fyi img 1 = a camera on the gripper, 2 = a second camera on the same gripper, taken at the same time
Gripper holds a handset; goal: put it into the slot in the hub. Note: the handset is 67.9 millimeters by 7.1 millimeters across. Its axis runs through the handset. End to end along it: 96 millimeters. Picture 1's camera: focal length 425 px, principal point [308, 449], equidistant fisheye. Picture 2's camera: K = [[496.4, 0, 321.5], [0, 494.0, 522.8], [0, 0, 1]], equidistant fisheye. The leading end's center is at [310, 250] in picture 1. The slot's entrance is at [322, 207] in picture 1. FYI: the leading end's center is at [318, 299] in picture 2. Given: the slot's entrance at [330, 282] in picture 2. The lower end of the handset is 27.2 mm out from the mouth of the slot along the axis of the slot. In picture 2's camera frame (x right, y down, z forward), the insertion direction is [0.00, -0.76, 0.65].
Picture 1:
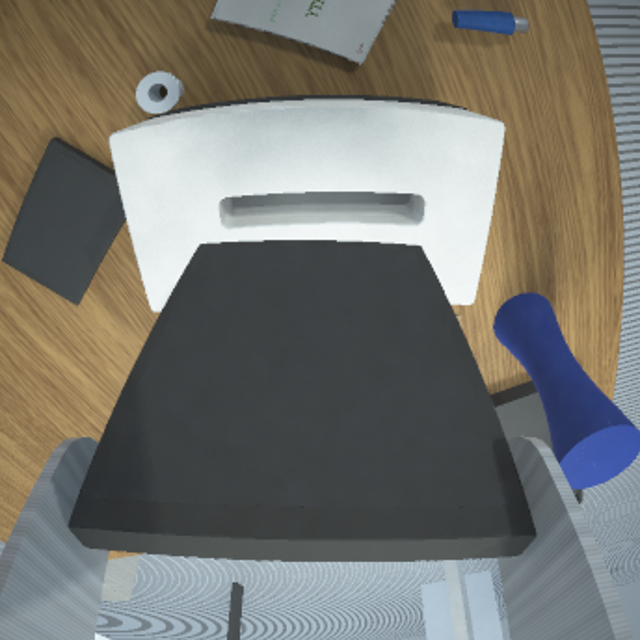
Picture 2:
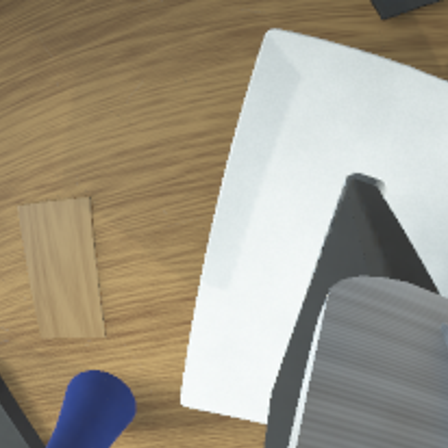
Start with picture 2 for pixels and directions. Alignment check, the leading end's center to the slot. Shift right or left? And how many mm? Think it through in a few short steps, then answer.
Leading end at [318, 299], slot at [330, 282]
Gap along the axis ≈ 27.2 mm
Pushed straight in, it lands at [318, 265]
Its miss has a component of 11.9 px left
Scale that way ≈ 3.25 px/mm
Offset = 11.9 / 3.25 = 3.7 mm
=> 3.7 mm right
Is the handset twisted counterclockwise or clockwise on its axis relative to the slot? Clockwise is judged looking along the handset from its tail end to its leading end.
clockwise
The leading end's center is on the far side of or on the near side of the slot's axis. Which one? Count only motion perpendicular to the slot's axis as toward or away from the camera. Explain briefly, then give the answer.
Picture 2: leading end at [318, 299], slot at [330, 282]
Picture 1: leading end at [310, 250], slot at [322, 207]
Let g be the gap along the axis, d the offset away from picture 2's camera, and s the offset to the right in picture 2
s ≈ -3.7 mm
In picture 2 it looks 4.7 mm out along the axis: 0.37 g + 0.93 d + 0.03 s = 4.7
In picture 1 it looks 12.9 mm out along the axis: 0.3 g - 0.26 d - 0.92 s = 12.9
Solving: g = 26.9 mm, d = -5.5 mm
=> near side
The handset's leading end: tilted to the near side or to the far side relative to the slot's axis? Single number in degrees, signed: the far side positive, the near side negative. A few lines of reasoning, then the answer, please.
If it were straight, the handset would be seen about 24° from end-on
It's seen about 23° from end-on
Its tail end leans 24 - 23 = 1° to the near side, so its leading end points to the far side
=> +1
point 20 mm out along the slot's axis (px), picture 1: [323, 226]
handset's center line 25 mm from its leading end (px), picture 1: [308, 288]
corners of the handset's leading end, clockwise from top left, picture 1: [198, 243], [422, 245], [419, 265], [201, 263]
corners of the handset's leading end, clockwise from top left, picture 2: [351, 177], [379, 187], [292, 401], [269, 395]
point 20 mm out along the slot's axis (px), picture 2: [332, 307]
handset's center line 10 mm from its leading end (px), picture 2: [318, 315]
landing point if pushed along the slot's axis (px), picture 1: [310, 221]
